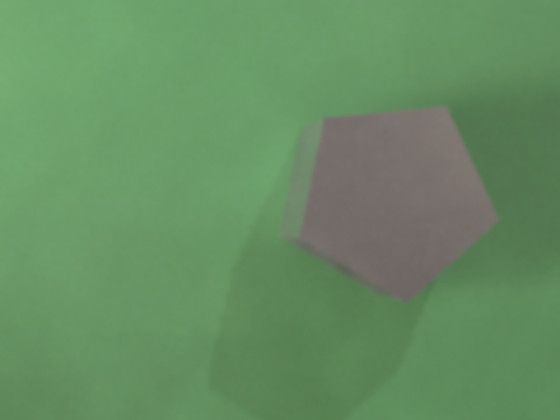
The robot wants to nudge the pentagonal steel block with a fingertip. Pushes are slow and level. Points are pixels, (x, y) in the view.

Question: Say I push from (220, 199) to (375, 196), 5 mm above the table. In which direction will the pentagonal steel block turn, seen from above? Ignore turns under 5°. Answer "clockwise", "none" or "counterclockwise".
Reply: none
